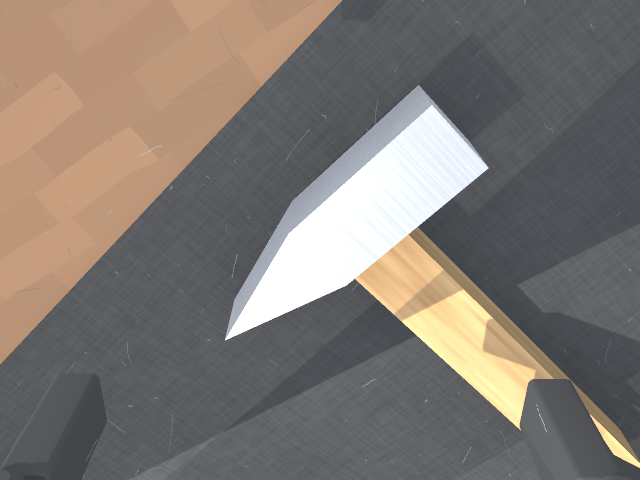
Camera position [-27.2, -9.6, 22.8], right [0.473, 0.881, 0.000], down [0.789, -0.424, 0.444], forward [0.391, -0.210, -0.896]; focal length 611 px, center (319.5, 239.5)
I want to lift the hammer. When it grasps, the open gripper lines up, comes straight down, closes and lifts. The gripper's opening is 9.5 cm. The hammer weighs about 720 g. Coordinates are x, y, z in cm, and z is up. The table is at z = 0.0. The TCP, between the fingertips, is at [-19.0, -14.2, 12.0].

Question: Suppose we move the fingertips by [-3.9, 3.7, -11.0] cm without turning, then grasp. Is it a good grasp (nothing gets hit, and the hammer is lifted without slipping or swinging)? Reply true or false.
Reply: false
